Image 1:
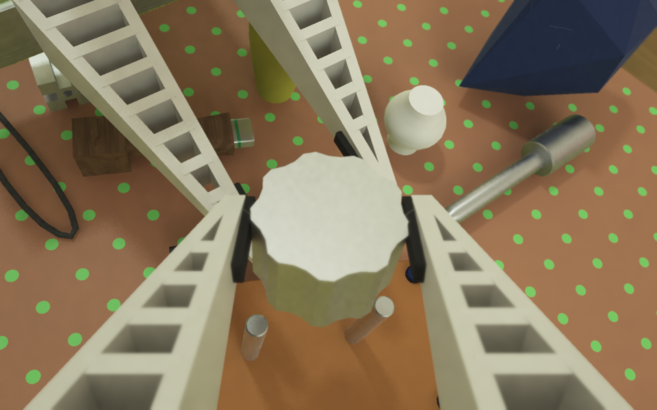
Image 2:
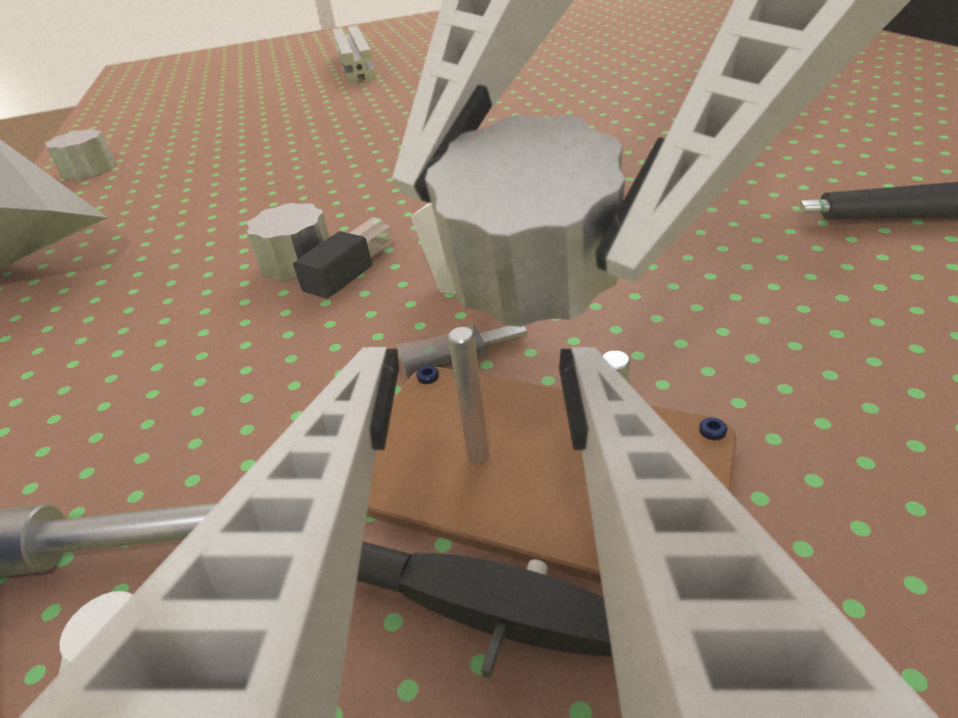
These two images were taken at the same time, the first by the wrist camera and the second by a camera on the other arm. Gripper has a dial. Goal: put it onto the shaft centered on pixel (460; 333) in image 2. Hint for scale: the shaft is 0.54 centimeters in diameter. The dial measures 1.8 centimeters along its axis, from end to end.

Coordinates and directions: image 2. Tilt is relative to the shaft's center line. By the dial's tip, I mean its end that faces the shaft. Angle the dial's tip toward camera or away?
toward
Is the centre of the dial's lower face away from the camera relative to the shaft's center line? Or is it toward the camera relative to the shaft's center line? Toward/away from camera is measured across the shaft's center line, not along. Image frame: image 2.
toward
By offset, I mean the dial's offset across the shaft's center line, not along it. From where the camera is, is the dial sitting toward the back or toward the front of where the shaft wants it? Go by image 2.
front
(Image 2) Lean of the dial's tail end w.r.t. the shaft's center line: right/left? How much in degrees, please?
3° left
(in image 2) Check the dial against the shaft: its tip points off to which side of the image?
Right
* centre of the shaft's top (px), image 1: (384, 306)
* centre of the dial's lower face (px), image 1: (322, 262)
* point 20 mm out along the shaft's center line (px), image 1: (409, 283)
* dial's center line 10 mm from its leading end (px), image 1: (326, 236)
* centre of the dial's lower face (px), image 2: (533, 262)
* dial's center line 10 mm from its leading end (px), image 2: (528, 214)
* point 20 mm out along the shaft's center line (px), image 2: (448, 247)
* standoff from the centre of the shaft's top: 22.6 mm
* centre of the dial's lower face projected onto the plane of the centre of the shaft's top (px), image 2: (538, 367)
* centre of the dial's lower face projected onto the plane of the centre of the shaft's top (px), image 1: (307, 292)
